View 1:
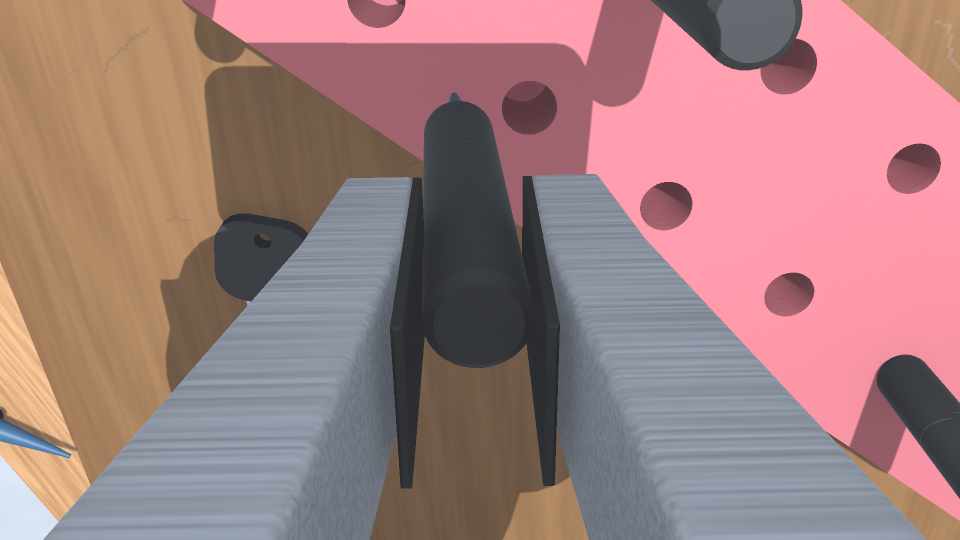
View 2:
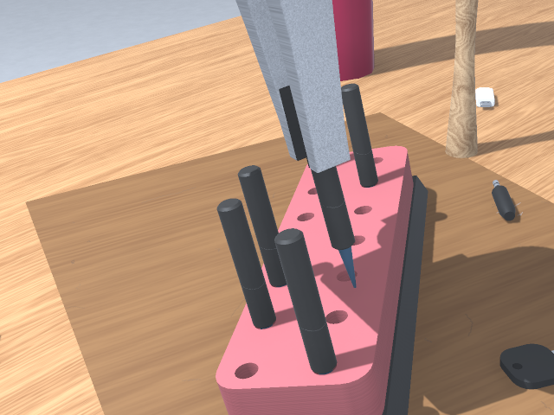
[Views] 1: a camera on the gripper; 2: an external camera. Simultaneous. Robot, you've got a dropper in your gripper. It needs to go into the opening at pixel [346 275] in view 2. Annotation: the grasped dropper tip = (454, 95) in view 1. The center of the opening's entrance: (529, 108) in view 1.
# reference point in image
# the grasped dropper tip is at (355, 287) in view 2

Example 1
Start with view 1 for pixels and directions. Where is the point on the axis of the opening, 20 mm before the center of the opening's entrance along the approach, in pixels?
(538, 145)
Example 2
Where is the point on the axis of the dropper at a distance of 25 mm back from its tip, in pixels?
(459, 141)
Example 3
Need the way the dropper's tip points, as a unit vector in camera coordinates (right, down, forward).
[-0.05, -0.44, 0.90]
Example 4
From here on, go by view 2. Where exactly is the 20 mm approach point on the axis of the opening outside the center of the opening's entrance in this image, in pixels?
(337, 236)
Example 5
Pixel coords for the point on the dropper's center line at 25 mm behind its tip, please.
(341, 236)
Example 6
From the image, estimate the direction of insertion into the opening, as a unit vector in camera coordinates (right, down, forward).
[0.24, 0.88, 0.42]
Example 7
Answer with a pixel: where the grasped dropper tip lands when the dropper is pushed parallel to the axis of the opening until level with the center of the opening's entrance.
(355, 289)
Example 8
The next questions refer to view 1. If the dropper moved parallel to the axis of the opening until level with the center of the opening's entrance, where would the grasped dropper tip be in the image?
(454, 94)
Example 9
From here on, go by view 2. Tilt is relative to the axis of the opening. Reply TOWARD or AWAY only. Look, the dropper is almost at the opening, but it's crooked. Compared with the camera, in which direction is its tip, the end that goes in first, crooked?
TOWARD
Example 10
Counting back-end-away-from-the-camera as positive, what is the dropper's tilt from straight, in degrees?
2.0 degrees
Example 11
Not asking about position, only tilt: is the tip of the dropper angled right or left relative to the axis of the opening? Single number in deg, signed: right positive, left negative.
1.3
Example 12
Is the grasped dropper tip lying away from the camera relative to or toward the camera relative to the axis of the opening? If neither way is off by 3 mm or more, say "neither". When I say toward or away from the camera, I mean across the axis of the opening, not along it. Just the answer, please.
Toward
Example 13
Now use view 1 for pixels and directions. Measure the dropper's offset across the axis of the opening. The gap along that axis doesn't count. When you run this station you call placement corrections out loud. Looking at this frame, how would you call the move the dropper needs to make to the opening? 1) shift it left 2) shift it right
2
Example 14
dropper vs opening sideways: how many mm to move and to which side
12.4 mm, right
